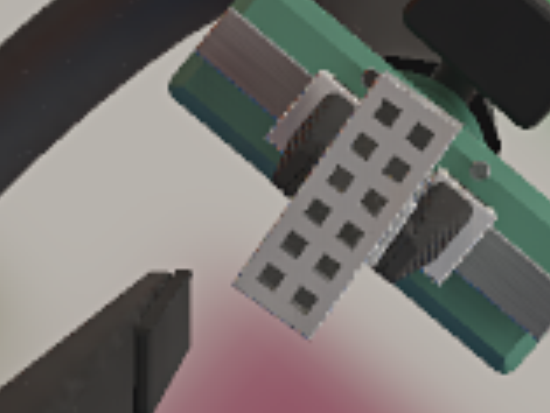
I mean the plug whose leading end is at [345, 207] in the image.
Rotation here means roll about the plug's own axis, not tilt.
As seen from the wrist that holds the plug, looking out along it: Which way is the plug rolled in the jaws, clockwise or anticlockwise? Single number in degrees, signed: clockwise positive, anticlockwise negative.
+5
